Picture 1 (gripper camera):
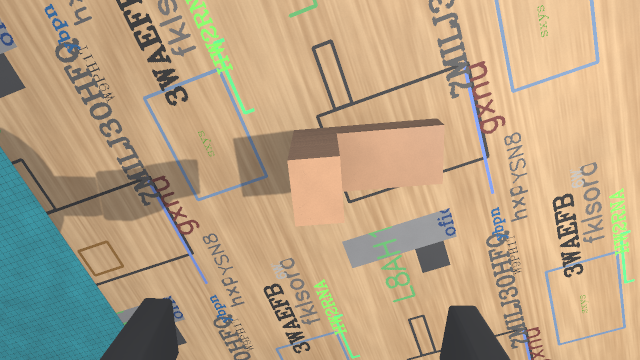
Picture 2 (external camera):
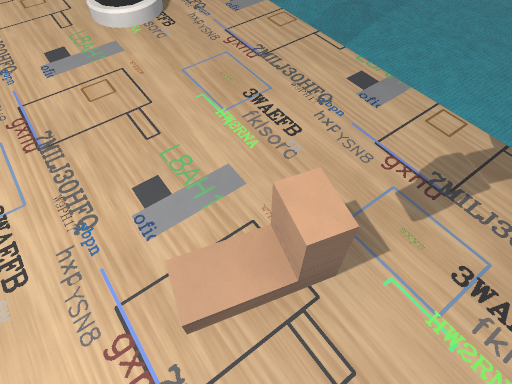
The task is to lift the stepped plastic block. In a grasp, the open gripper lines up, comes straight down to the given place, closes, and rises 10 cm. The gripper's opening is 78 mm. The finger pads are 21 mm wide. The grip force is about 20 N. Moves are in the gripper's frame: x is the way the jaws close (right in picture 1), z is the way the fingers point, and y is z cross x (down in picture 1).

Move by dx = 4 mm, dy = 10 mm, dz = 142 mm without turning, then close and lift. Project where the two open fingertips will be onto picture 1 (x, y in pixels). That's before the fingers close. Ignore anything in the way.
(257, 176) and (382, 180)

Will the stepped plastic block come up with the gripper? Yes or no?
Yes

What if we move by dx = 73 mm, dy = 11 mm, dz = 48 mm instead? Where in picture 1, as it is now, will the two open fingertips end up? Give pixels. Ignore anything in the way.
(395, 268) and (583, 273)

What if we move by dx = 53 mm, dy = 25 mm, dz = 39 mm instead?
(345, 311) and (537, 315)

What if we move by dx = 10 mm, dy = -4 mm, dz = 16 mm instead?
(222, 282) and (463, 288)

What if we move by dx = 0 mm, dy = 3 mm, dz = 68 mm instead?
(226, 222) and (399, 227)

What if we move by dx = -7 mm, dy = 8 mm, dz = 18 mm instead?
(174, 307) and (404, 313)

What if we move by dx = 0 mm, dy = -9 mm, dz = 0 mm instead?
(172, 301) and (448, 308)
